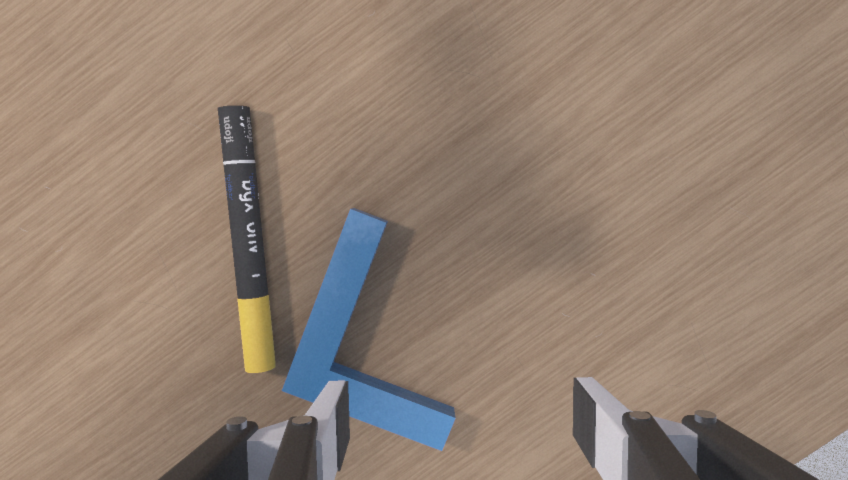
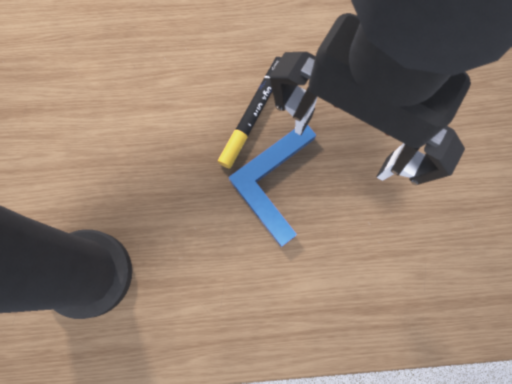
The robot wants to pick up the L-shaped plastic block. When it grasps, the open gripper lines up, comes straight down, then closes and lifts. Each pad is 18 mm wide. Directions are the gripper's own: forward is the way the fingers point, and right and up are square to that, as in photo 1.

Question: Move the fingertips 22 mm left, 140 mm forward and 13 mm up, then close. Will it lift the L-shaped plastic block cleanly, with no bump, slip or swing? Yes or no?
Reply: No
